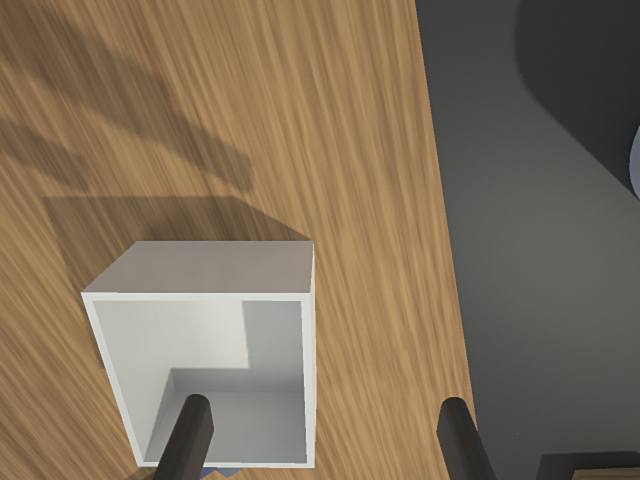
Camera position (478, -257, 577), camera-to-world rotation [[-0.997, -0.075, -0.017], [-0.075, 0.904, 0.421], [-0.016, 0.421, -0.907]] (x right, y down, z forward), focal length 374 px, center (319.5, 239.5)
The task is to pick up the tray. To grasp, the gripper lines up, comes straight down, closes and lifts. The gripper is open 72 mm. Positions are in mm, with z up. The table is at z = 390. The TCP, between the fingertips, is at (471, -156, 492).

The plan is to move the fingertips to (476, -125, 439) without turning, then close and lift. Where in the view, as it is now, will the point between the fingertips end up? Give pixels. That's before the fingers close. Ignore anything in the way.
(308, 367)

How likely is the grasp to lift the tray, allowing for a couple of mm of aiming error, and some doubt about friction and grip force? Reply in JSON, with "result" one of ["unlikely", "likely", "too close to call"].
{"result": "too close to call"}

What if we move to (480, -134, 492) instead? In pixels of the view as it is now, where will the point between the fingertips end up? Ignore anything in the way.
(292, 460)

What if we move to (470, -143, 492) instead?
(324, 444)
